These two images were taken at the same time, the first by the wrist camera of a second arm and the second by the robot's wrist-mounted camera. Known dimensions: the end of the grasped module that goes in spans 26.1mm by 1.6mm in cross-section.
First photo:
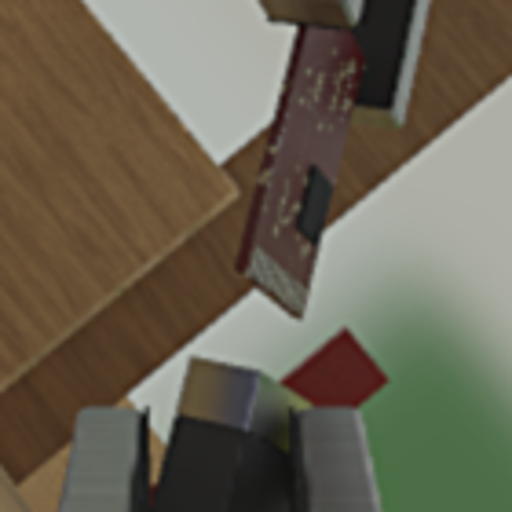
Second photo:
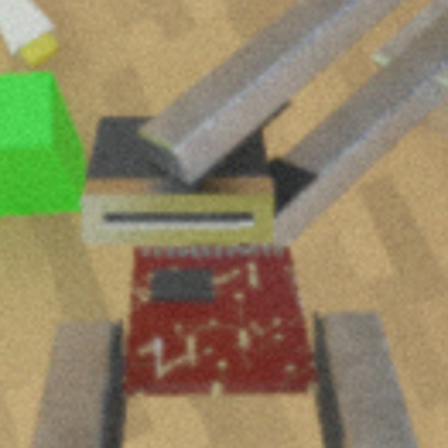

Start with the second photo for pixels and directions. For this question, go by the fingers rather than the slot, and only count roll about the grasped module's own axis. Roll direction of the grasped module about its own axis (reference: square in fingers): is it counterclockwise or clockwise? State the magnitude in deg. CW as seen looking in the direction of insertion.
Clockwise, 2°

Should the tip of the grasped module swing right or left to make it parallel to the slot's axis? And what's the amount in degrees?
Right, 1°

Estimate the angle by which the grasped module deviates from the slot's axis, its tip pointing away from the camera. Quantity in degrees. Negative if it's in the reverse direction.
+1

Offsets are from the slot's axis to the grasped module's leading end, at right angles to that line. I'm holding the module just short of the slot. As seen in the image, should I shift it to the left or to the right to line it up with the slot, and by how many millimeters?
To the left, 5.9 mm

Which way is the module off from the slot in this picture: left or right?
right
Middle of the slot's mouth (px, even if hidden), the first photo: (263, 388)
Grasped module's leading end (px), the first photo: (270, 297)
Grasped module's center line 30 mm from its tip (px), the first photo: (321, 89)
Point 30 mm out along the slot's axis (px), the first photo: (314, 177)
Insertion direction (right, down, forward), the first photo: [-0.25, 0.91, -0.34]
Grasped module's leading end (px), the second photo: (212, 249)
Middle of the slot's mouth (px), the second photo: (177, 219)
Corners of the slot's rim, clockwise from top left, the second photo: (103, 215), (252, 213), (252, 224), (103, 225)
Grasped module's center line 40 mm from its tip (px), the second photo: (220, 387)
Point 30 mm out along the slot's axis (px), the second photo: (175, 308)
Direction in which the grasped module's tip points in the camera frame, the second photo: [-0.02, -0.27, 0.96]
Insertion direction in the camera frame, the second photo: [0.00, -0.28, 0.96]
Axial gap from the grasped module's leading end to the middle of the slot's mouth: 10.9 mm
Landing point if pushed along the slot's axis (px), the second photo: (211, 219)
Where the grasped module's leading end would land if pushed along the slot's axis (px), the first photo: (250, 379)
